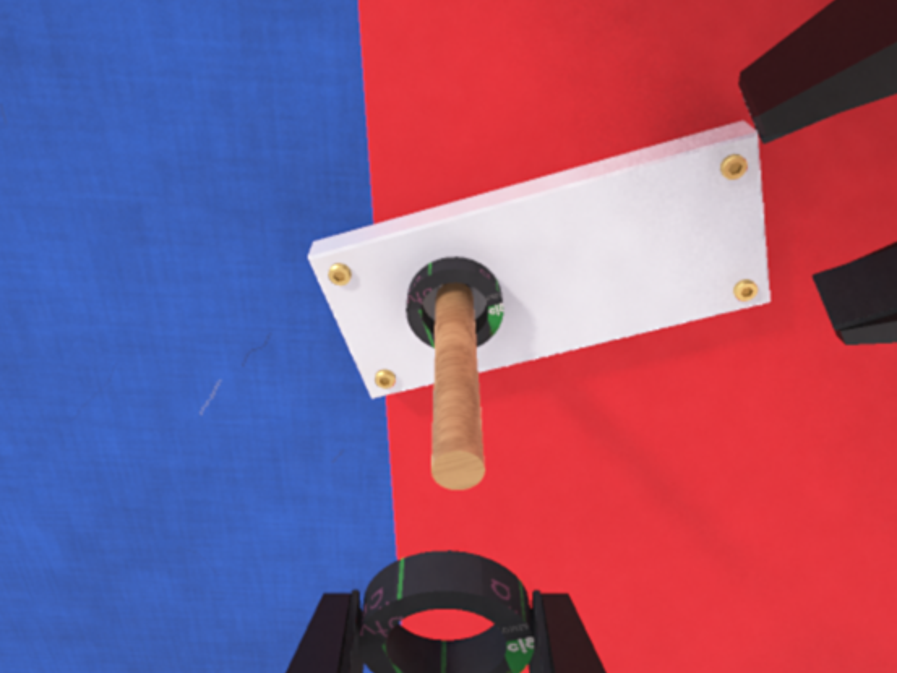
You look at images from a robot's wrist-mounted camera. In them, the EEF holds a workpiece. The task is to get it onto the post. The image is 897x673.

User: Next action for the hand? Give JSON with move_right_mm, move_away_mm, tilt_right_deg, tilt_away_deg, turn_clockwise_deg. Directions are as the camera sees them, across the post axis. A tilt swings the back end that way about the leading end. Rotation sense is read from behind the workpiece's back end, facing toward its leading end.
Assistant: {"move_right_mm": 1.9, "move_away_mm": 0.0, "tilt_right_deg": 1, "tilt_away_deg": 0, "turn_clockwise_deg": 0}

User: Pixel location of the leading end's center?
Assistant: [446, 604]

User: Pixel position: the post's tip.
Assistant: [458, 470]

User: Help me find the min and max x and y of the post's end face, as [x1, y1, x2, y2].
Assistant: [431, 451, 484, 489]

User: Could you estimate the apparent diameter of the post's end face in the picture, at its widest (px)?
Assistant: 53 px

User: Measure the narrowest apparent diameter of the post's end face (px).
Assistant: 39 px

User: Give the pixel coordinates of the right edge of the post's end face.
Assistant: [484, 470]

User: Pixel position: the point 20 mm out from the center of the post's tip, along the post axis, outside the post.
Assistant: [460, 578]

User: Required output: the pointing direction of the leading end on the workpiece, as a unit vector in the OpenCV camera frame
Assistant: [0.01, -0.51, 0.86]

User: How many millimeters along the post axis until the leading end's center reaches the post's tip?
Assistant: 23.9 mm

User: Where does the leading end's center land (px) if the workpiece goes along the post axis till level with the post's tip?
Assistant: [446, 471]

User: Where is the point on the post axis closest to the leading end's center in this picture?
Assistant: [460, 604]
